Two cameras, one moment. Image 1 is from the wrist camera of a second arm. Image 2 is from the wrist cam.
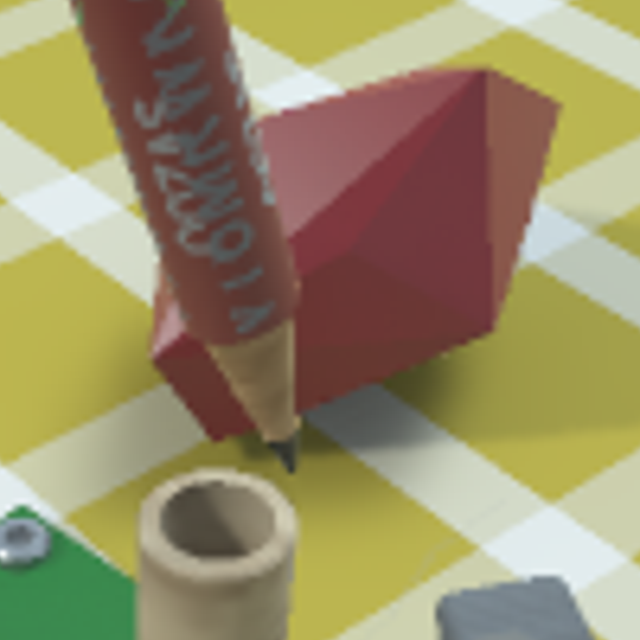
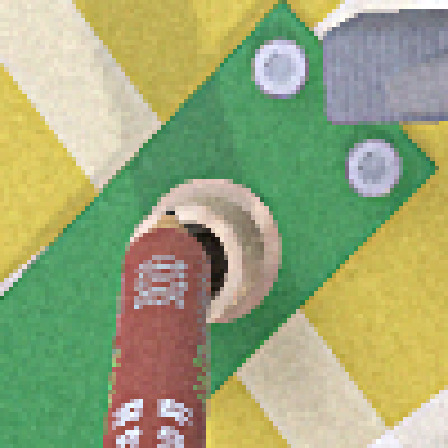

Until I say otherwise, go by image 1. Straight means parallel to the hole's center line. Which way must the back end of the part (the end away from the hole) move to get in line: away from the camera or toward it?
Away from the camera

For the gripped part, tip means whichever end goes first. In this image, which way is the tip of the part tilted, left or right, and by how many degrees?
Right, 16 degrees

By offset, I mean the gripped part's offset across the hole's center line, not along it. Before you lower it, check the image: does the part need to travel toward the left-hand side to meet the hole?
Yes

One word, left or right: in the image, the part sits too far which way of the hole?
right

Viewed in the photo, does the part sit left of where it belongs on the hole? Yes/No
No

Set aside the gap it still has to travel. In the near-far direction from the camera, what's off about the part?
It's too far from the camera.

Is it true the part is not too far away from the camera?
No
